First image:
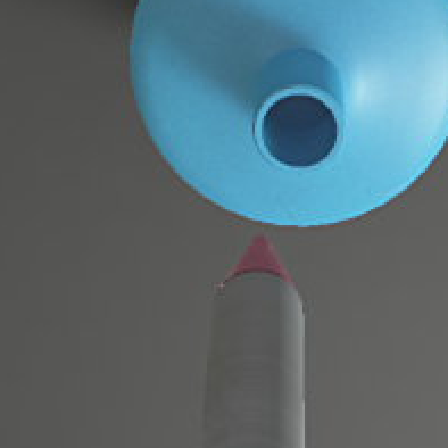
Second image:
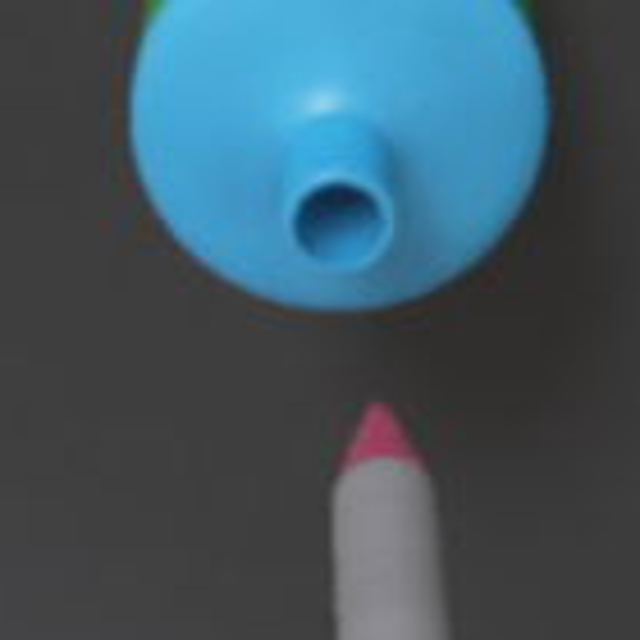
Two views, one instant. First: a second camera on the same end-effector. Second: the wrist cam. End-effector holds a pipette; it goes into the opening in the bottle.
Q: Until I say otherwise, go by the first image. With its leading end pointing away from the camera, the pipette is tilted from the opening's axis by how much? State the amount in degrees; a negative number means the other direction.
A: -2
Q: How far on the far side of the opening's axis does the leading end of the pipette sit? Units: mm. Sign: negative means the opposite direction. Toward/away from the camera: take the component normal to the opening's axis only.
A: +0.5
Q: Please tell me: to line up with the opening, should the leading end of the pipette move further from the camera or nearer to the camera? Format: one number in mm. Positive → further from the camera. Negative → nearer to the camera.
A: -0.5
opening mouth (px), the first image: (299, 131)
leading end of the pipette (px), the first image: (260, 242)
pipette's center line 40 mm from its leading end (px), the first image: (253, 414)
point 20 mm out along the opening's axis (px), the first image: (299, 183)
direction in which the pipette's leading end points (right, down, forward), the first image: [-0.03, -0.66, 0.75]
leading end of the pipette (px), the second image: (377, 411)
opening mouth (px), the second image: (339, 225)
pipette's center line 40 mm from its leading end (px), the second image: (393, 625)
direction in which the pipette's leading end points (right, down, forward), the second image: [-0.02, -0.69, 0.72]
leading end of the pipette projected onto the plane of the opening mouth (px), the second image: (372, 246)
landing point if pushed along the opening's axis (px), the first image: (265, 133)
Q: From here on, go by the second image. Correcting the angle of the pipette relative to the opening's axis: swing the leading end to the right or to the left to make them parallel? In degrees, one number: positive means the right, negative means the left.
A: +1
